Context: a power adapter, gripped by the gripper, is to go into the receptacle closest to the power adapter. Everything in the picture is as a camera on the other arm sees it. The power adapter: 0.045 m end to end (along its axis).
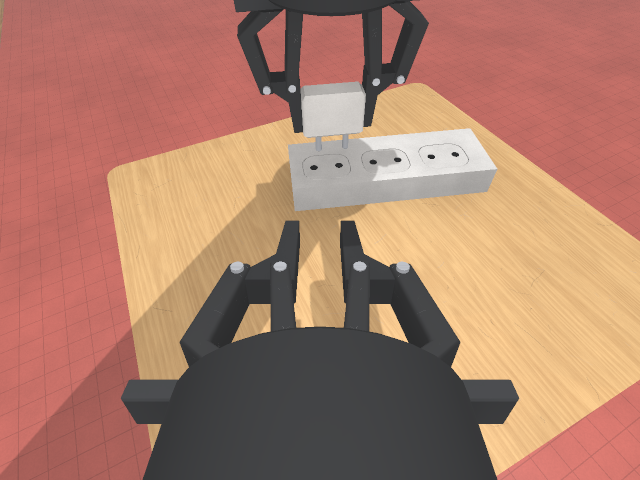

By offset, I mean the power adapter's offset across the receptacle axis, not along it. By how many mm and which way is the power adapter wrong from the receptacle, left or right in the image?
4.0 mm right

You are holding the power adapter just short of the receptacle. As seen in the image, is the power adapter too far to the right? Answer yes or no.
Yes
